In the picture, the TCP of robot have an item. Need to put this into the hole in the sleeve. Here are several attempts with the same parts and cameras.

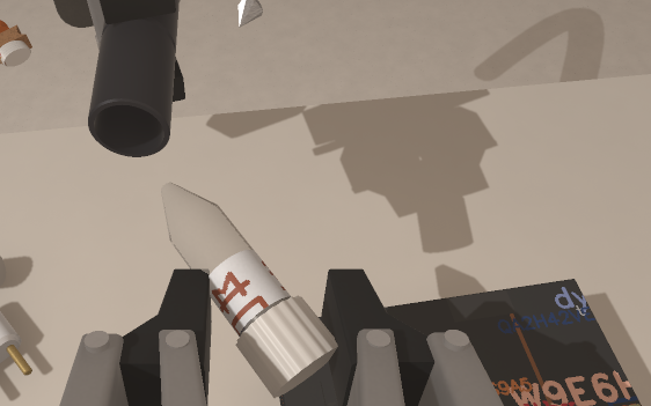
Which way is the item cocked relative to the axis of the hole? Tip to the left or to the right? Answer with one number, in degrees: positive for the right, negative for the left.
-34
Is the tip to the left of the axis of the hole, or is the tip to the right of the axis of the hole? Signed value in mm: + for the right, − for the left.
10.4
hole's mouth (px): (129, 131)
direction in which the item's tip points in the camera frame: [-0.57, -0.76, 0.31]

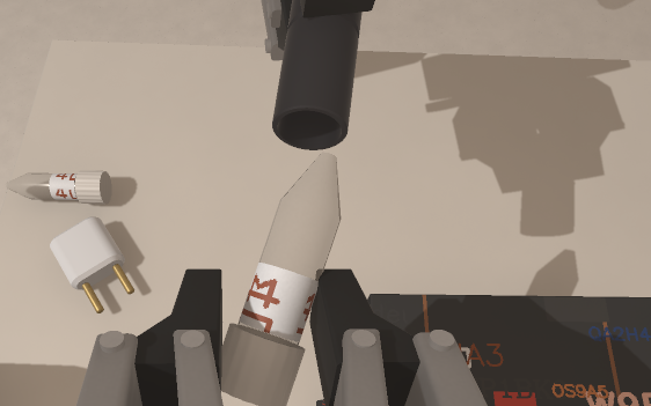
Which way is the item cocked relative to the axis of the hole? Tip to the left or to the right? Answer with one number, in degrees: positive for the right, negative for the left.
11
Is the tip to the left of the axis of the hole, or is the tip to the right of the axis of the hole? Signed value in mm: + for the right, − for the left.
5.5
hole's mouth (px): (309, 130)
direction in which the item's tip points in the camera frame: [0.32, -0.95, -0.01]

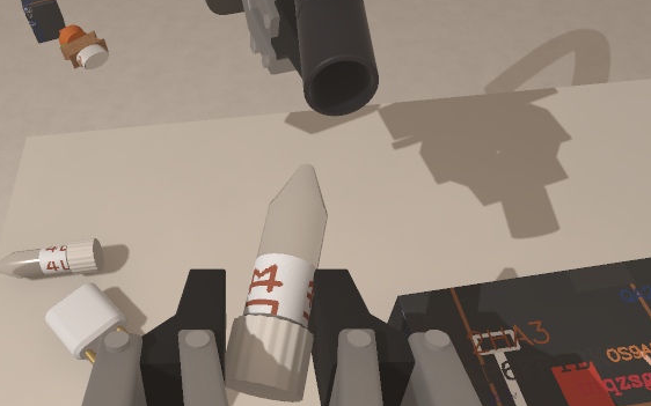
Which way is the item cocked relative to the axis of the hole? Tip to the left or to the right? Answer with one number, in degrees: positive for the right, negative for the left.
15
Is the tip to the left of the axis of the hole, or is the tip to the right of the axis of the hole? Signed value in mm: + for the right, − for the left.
-11.1
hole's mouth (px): (341, 88)
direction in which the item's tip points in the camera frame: [0.22, -0.91, 0.34]

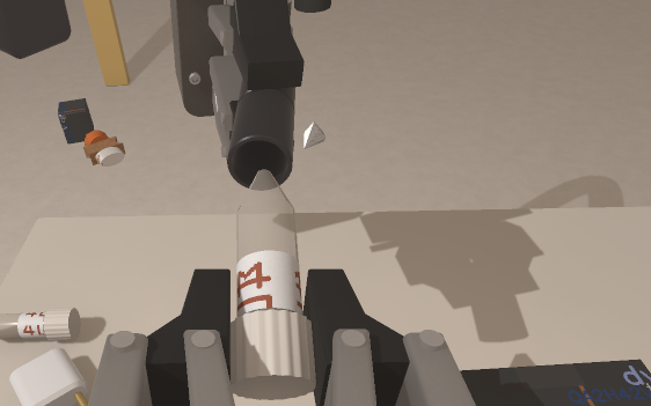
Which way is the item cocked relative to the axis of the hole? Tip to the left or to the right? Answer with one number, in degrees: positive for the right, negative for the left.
-6
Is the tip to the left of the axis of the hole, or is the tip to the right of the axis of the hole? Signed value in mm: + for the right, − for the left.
1.5
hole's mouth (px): (259, 164)
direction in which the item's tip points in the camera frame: [-0.01, -0.89, 0.46]

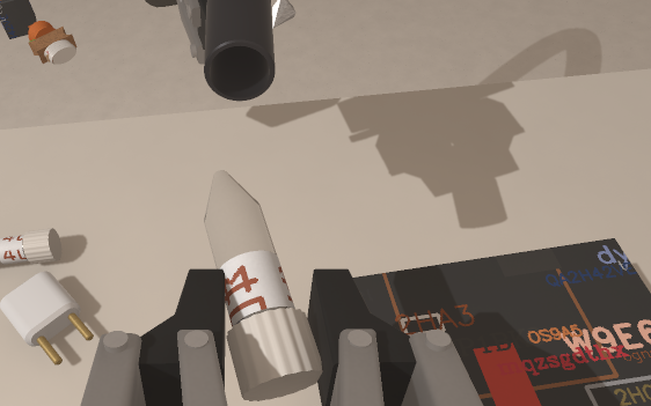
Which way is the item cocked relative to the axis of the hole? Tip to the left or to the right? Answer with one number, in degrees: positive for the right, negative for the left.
-14
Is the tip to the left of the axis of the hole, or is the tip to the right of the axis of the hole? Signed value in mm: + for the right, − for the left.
-5.2
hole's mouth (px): (239, 73)
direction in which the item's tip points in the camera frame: [-0.26, -0.87, 0.42]

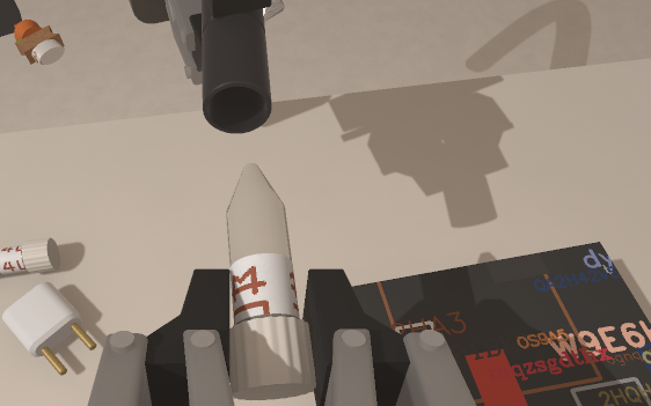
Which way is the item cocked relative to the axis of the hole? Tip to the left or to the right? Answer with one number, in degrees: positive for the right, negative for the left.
-2
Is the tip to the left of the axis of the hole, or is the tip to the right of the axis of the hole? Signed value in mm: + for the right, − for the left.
2.8
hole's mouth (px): (237, 110)
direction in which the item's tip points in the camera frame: [-0.08, -0.92, 0.37]

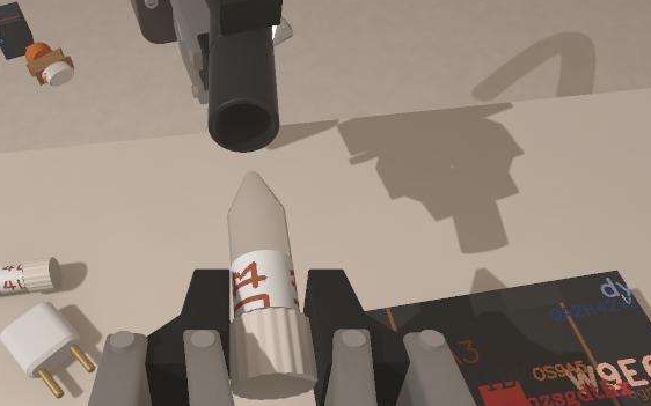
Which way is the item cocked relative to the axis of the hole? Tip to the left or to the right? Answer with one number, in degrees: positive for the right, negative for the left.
-3
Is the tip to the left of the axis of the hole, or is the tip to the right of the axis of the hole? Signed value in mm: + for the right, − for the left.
1.7
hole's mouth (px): (243, 128)
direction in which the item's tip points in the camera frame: [-0.08, -0.88, 0.48]

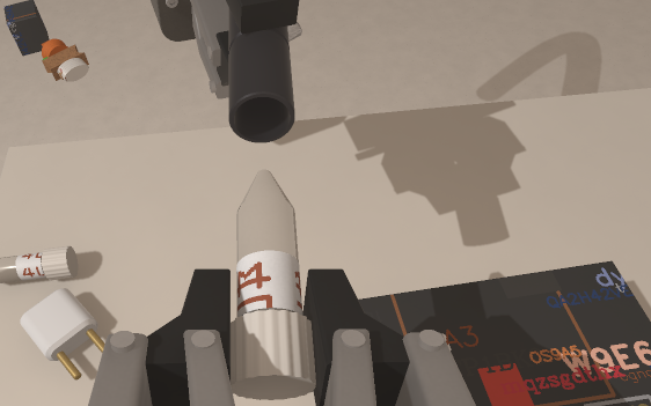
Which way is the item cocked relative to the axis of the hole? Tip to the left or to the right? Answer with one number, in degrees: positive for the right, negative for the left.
0
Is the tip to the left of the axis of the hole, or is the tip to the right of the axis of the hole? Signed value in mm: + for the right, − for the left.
0.0
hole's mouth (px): (261, 119)
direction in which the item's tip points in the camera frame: [-0.01, -0.89, 0.46]
